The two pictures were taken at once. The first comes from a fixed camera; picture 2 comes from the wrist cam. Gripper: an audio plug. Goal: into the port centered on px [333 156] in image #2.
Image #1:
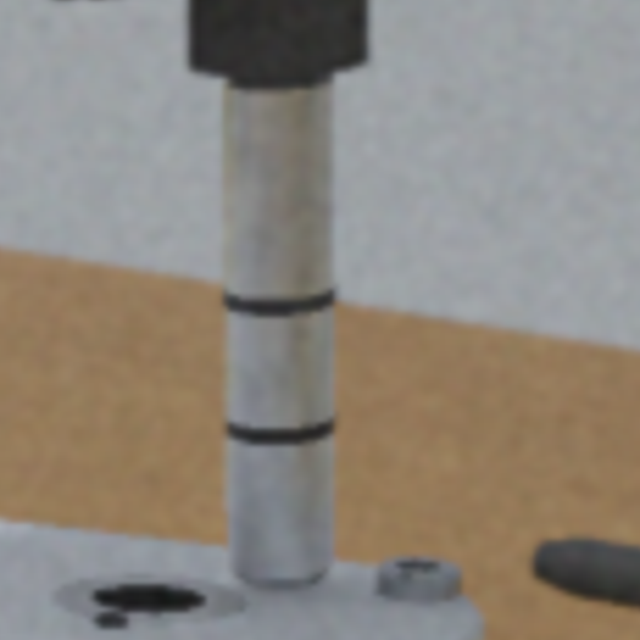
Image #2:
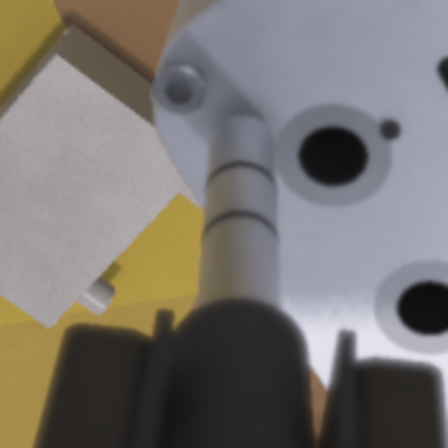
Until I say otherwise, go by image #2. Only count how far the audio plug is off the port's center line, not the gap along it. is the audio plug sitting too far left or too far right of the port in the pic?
too far left

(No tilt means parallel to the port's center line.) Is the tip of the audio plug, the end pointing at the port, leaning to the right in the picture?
No

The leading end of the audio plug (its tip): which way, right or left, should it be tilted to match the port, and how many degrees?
Right, 4°

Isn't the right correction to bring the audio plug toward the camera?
No

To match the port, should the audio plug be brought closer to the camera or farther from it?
Farther

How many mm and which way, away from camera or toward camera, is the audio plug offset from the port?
1.0 mm toward the camera.
